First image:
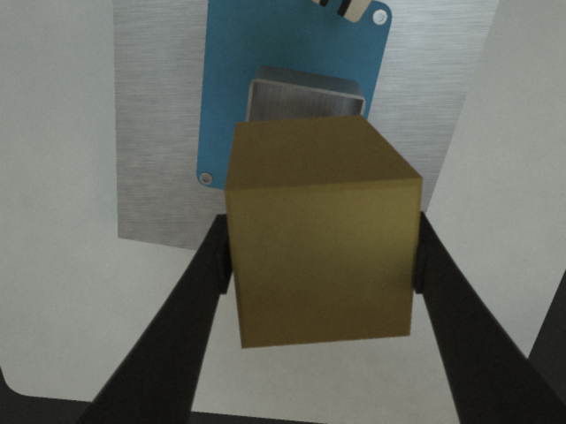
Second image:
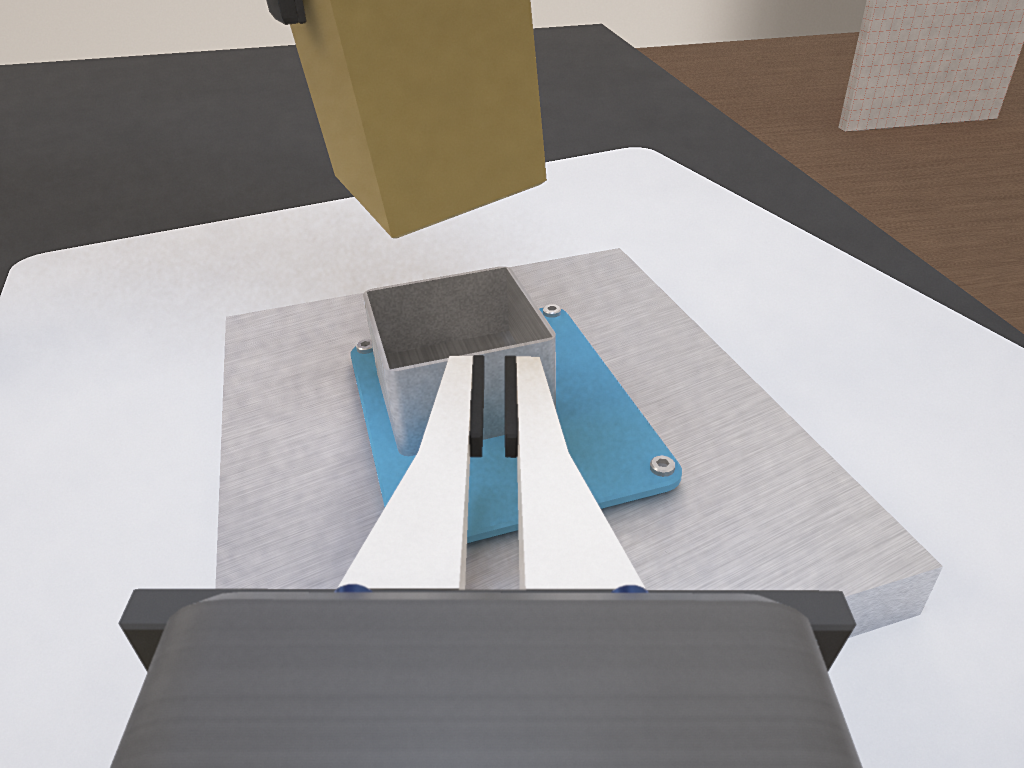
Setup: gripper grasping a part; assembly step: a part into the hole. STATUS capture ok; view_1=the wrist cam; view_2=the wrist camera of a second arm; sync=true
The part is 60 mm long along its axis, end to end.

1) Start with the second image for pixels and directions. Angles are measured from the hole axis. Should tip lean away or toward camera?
toward
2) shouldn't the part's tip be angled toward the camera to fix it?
yes
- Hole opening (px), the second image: (454, 312)
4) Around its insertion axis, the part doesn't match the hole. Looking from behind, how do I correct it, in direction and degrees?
Clockwise by 12°
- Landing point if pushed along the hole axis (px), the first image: (303, 139)
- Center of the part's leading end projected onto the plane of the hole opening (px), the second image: (451, 317)
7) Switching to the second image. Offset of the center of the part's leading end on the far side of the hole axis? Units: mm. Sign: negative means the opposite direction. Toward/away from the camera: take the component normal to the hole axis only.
-2.1
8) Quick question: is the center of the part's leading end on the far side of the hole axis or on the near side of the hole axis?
Near side
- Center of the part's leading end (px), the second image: (437, 182)
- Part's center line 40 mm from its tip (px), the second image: (401, 4)
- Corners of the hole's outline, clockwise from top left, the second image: (366, 291), (505, 267), (552, 337), (389, 369)
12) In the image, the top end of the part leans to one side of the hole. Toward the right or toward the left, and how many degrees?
Toward the left, 5°
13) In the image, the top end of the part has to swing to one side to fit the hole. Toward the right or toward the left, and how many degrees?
Toward the right, 5°
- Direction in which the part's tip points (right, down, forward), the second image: [0.12, 0.74, 0.66]
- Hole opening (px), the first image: (299, 142)
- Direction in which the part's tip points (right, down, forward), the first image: [-0.05, -0.41, 0.91]
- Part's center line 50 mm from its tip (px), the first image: (319, 249)
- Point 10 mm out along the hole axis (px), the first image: (298, 151)
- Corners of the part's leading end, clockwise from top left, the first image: (240, 125), (356, 117), (355, 222), (249, 230)
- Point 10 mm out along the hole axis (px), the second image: (450, 280)
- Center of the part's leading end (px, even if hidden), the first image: (300, 176)
